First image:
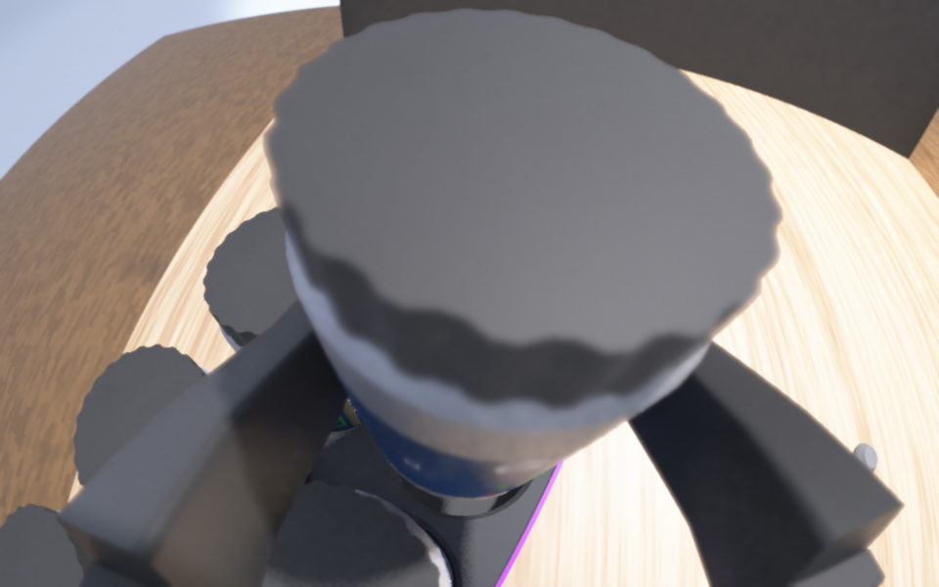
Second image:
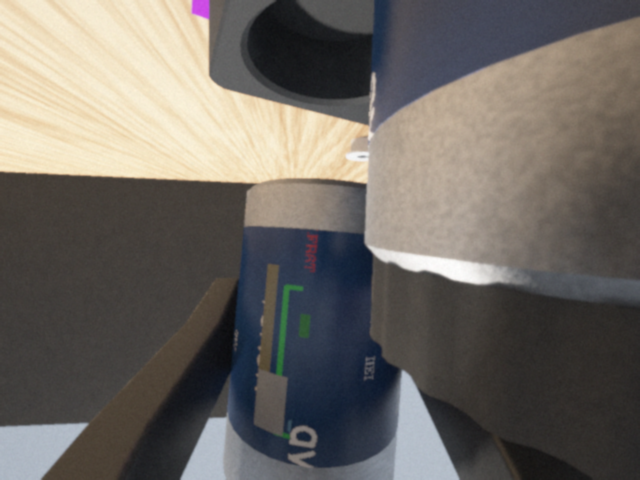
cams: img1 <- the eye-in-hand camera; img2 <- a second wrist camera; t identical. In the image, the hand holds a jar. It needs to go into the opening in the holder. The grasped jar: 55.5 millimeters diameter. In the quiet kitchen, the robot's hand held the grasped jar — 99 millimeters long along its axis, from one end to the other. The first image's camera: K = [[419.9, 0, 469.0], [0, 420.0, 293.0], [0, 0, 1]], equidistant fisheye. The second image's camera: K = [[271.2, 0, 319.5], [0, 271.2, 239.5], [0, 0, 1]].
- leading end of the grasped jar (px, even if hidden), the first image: (465, 408)
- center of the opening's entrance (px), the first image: (463, 442)
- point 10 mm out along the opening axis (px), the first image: (463, 435)
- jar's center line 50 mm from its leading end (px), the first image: (486, 331)
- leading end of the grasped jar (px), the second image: (330, 197)
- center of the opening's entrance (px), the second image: (334, 66)
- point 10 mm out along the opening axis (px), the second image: (333, 96)
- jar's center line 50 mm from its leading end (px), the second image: (318, 342)
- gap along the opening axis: 0.045 m
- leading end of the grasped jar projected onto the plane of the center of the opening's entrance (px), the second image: (335, 61)
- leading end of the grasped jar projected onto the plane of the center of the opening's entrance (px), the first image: (463, 448)
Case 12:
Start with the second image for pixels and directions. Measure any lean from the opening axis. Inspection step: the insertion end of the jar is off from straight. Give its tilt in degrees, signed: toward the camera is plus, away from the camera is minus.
-4°
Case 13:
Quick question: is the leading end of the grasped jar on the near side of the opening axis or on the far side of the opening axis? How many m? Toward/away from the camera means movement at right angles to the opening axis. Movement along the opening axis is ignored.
near side, 0.003 m
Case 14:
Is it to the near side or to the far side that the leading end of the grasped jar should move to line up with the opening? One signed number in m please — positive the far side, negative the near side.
+0.003
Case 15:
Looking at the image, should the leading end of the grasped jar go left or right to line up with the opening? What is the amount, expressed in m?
0.000 m
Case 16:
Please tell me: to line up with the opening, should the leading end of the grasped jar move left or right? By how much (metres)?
0.000 m
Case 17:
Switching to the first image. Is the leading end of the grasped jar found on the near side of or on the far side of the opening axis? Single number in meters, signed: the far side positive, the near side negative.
-0.003
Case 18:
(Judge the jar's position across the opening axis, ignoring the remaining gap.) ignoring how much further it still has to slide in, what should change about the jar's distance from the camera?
make it farther
